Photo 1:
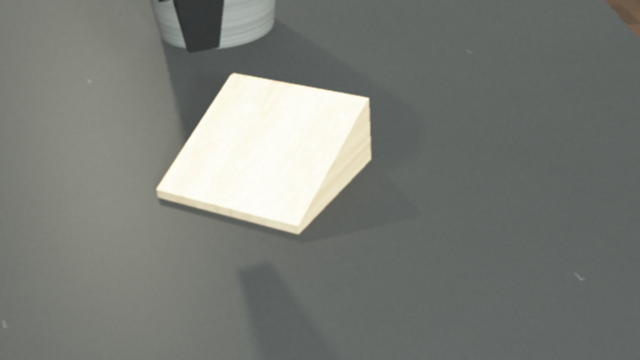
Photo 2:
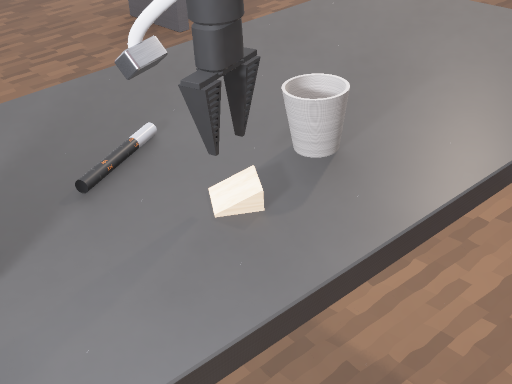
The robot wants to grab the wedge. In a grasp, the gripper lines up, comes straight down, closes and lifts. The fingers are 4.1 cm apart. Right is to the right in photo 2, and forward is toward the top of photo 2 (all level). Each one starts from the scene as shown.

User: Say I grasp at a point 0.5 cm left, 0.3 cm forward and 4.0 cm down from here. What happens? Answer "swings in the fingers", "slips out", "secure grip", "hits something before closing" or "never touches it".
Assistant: slips out

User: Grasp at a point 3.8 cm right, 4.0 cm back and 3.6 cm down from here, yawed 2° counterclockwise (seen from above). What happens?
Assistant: A finger catches its edge, and pushes it aside.
